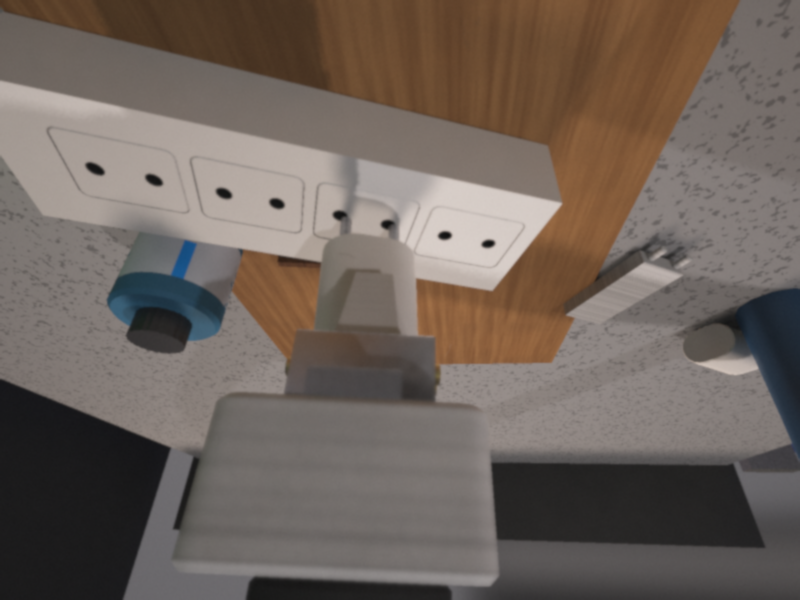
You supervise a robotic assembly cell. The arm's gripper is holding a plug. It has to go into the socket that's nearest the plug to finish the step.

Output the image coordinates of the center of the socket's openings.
(364, 220)
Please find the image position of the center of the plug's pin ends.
(370, 223)
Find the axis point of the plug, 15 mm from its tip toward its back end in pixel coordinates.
(369, 253)
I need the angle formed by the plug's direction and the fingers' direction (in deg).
3
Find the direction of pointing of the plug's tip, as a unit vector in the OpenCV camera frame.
[-0.01, -0.85, 0.52]
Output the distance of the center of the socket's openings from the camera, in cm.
16.4 cm
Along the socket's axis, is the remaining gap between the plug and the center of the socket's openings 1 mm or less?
Yes
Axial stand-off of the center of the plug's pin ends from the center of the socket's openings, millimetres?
0.6 mm
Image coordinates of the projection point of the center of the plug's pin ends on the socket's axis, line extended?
(364, 221)
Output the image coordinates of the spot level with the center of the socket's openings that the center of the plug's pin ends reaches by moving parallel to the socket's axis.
(370, 222)
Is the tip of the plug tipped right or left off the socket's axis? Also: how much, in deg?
2° left
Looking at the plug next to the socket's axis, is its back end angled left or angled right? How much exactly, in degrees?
2° right
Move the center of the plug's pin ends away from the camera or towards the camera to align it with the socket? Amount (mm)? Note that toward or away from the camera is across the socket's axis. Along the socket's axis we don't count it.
0.7 mm towards
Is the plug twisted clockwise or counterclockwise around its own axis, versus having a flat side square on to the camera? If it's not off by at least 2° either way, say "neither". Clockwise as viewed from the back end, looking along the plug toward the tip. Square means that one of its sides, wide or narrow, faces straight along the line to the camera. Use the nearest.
Clockwise
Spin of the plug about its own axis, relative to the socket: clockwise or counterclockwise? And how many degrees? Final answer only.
0°
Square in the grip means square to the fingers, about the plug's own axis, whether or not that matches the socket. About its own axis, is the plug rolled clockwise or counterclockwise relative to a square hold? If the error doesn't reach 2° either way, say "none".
Clockwise
